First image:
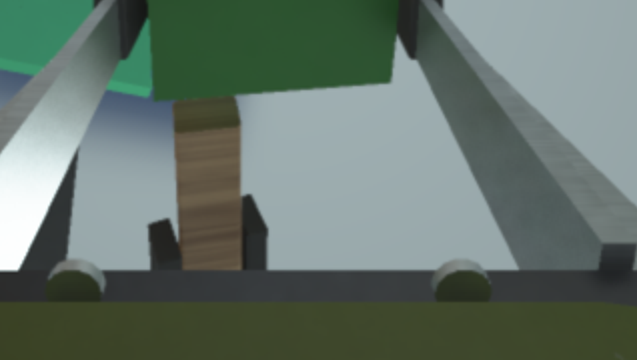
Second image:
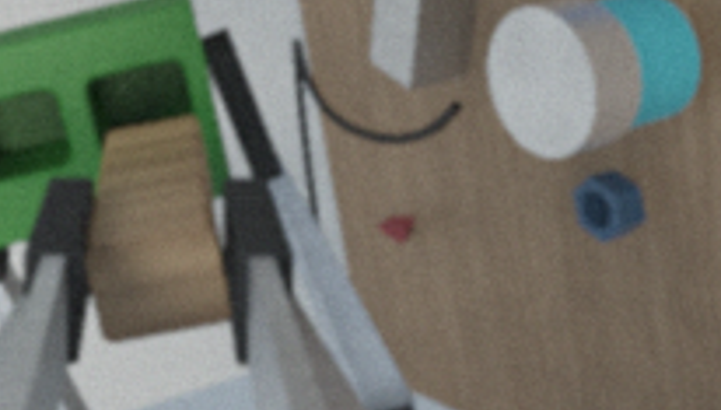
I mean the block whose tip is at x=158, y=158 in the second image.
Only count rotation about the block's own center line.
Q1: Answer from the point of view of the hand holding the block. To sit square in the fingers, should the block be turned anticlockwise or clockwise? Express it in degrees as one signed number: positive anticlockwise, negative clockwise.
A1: -12
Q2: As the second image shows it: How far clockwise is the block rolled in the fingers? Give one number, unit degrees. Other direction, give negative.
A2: -12
